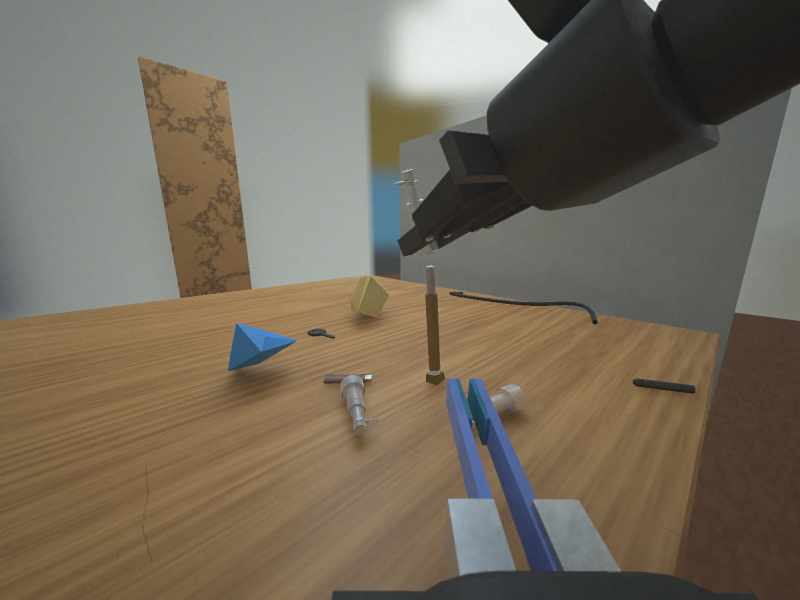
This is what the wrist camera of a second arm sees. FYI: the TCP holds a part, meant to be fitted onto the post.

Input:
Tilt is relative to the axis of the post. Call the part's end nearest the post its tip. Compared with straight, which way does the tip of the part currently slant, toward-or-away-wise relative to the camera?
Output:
Away from the camera
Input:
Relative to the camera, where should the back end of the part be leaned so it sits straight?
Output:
Away from the camera
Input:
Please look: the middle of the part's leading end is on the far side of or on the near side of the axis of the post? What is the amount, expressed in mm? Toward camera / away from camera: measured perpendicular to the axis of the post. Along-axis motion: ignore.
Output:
Unclear from this view: somewhere between 14 mm to the near side and 1 mm to the far side. I'd look again from closer, or from another side.
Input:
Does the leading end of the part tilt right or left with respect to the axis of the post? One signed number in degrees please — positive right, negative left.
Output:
+10.0
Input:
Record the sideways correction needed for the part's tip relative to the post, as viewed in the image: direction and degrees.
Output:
Left, 10.0°
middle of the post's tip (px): (430,266)
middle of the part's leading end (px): (426,251)
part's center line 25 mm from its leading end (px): (418,219)
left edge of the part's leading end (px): (414,254)
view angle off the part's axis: 72.4°
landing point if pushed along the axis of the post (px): (427,268)
